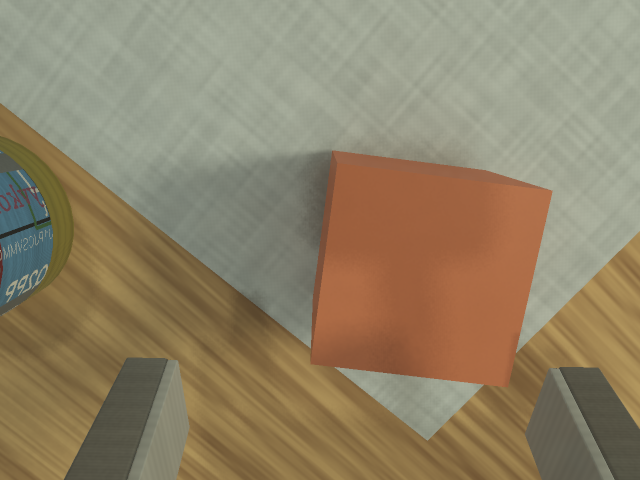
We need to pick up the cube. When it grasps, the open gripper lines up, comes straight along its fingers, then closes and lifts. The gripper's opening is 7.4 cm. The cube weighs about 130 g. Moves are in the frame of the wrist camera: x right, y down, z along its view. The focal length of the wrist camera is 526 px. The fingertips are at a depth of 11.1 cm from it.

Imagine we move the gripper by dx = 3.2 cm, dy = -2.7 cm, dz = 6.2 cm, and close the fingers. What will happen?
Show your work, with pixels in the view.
Open fingertips: (329, 257) and (554, 262)
Their height above the table: 1.3 cm
Way in: a finger hits the cube at (329, 365).
Answer: A finger hits the cube on the way in.
